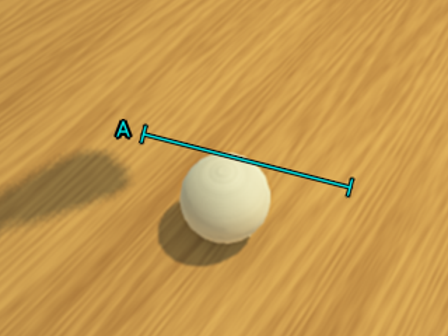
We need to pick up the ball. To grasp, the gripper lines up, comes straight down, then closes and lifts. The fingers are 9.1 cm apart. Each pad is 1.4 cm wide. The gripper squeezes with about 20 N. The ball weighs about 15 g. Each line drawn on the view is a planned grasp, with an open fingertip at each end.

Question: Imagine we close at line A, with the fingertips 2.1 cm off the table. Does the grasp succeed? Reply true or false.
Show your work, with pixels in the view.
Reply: Open fingertips: [143, 134] and [349, 187]
Way in: clear.
The fingers overlap it by 1.1 cm from their tips.
They only catch its edge, so the first finger pushes it aside.
Answer: false
